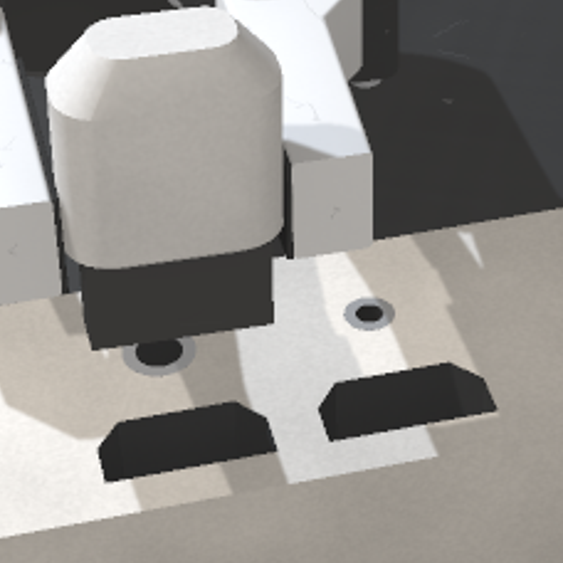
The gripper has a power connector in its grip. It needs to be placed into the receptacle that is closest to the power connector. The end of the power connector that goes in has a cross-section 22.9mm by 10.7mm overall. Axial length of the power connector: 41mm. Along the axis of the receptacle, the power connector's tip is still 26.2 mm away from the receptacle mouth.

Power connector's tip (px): (175, 312)
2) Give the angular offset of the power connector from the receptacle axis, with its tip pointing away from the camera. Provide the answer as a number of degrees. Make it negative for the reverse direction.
-1
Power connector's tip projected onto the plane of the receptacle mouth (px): (188, 461)
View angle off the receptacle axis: 46 deg
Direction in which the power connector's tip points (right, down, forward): [0.02, 0.75, 0.66]
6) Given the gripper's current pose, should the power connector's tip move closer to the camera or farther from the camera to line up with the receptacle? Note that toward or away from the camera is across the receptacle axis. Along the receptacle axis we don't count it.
Farther
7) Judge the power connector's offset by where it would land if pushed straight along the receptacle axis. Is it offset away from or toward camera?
Toward
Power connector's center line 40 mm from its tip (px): (162, 38)
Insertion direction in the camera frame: [0.05, 0.74, 0.67]
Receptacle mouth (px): (184, 439)
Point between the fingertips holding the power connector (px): (176, 230)
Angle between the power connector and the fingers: 91 deg
